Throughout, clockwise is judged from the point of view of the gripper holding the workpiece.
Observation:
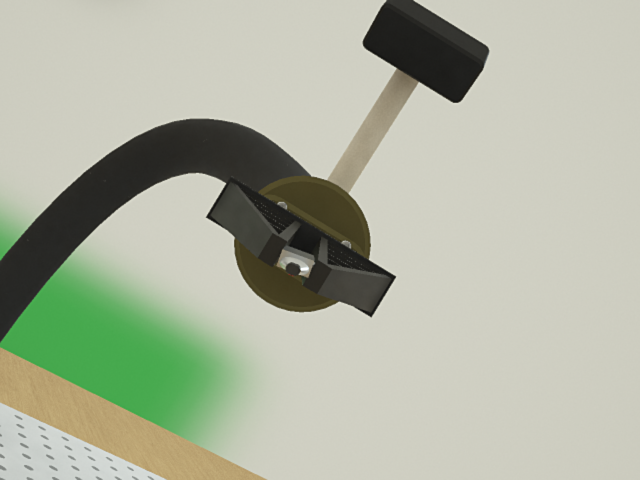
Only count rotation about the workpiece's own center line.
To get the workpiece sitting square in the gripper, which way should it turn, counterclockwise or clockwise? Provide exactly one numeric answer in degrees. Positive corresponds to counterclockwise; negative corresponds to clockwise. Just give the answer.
+11
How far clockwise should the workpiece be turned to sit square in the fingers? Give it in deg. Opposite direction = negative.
-11
